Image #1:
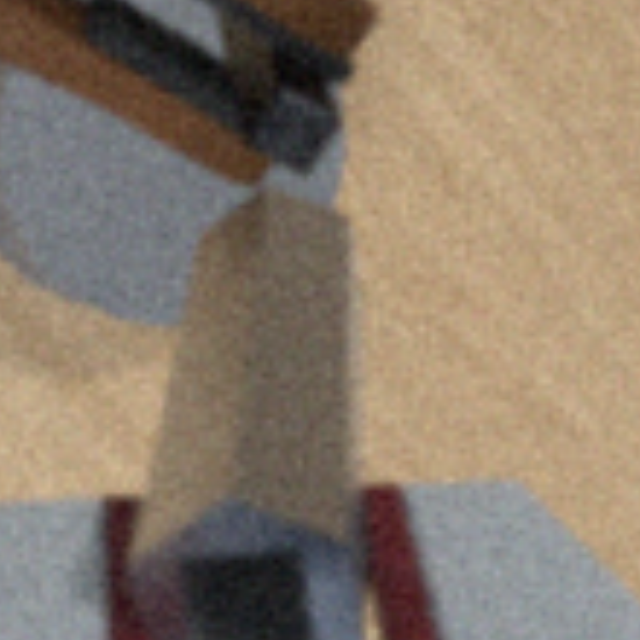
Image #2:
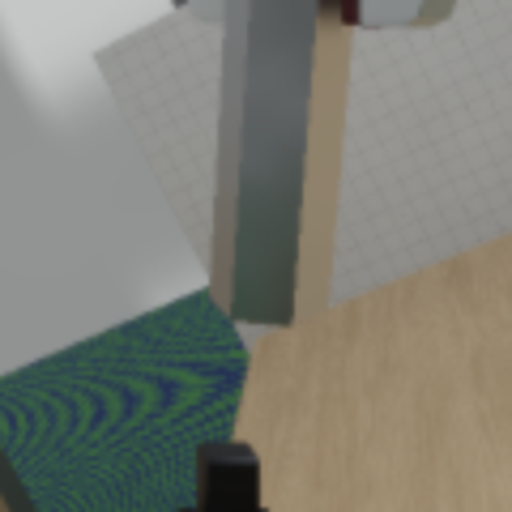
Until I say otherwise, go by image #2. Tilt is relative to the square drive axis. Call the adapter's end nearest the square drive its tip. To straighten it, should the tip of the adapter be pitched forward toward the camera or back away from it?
The tip should be pitched forward toward the camera.

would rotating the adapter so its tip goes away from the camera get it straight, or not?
no

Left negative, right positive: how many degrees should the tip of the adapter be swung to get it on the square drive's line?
2°

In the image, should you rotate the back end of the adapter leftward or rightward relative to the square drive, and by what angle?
Leftward, 2°

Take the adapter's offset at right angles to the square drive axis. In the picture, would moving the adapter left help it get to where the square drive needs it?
Yes

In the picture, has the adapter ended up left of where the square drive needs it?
No

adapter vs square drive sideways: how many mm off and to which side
4.0 mm, right
